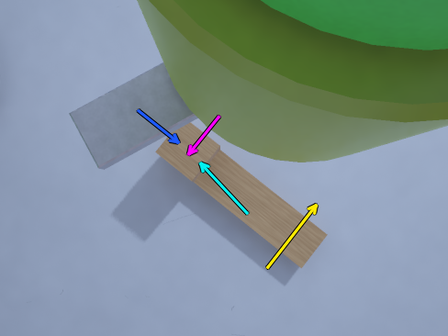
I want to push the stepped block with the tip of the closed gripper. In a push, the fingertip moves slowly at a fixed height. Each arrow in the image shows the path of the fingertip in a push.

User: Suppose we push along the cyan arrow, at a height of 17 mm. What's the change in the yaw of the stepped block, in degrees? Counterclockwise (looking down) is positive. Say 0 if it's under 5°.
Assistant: 0
